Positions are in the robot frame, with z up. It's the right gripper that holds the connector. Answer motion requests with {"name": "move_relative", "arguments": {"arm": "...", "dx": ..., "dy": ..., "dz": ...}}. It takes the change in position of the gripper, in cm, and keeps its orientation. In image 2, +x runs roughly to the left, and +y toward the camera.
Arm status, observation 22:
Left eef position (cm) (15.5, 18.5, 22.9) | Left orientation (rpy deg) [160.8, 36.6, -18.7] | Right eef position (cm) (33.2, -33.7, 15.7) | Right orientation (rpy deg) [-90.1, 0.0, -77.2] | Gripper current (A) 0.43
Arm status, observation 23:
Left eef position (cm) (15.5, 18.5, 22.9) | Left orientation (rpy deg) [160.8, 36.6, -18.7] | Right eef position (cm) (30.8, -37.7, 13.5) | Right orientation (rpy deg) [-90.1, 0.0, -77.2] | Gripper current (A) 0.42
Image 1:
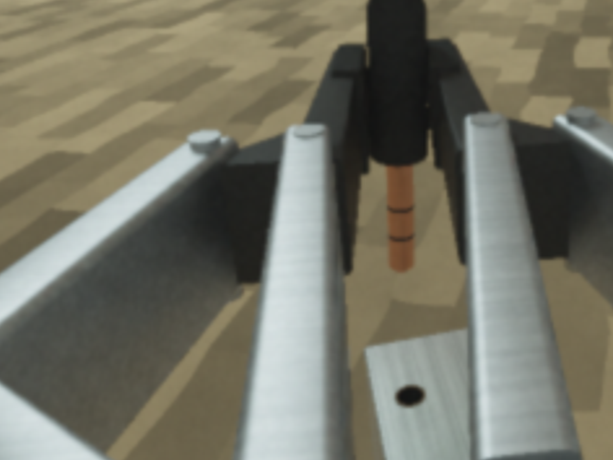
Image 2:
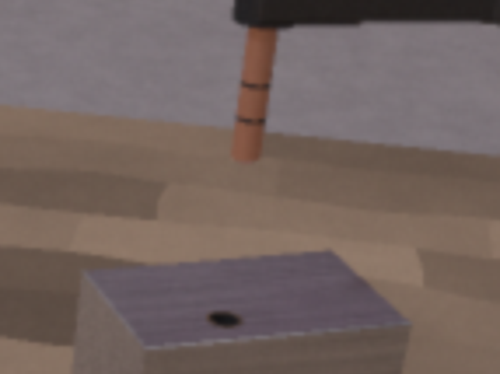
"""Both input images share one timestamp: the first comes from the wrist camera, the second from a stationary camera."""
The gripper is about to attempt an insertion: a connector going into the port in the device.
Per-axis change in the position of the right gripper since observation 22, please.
(-2.4, -4.0, -2.2)

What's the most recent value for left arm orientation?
[160.8, 36.6, -18.7]

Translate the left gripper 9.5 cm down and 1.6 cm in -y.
{"name": "move_relative", "arguments": {"arm": "left", "dx": 0.0, "dy": -1.6, "dz": -9.5}}
